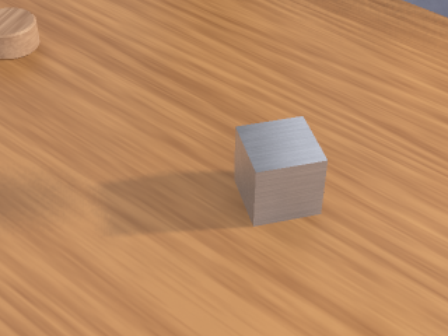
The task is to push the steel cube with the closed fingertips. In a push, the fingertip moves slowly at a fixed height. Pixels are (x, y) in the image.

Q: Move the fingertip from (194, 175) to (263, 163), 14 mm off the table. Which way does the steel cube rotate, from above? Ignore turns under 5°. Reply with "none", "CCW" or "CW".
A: CW
